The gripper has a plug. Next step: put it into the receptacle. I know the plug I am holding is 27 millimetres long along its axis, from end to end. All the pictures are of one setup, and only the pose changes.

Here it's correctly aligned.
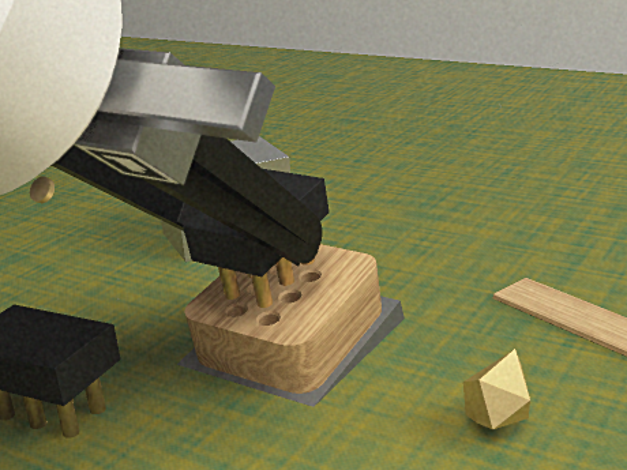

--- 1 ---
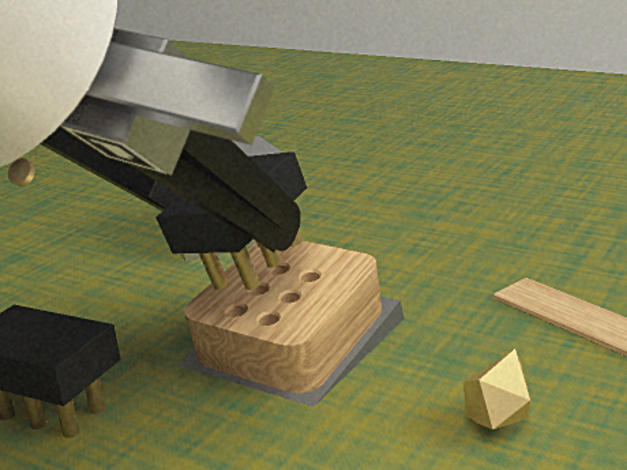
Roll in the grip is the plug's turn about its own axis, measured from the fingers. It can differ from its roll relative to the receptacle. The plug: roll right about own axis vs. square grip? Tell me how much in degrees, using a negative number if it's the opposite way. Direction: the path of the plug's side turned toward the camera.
1.8
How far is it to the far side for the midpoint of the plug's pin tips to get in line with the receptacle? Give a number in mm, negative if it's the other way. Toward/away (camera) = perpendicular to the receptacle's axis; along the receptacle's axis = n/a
3
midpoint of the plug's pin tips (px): (259, 263)
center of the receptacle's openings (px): (273, 292)
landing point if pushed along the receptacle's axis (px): (266, 299)
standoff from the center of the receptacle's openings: 13 mm

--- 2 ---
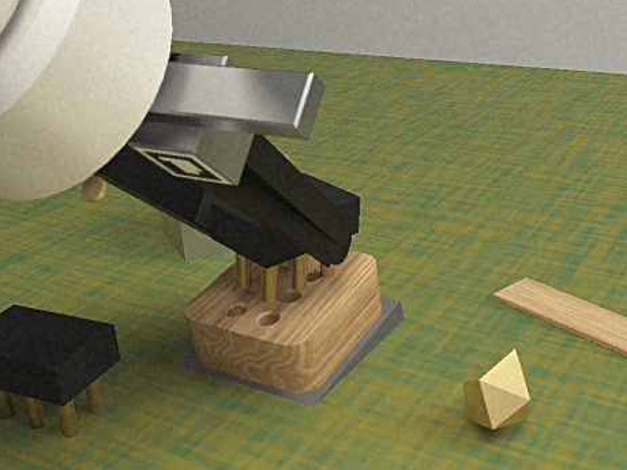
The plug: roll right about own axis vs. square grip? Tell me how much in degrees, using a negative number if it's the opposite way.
-16.4
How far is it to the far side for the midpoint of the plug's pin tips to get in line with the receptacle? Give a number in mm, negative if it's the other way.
-1
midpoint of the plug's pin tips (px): (286, 279)
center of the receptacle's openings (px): (273, 292)
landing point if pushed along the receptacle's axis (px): (287, 287)
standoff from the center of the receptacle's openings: 3 mm
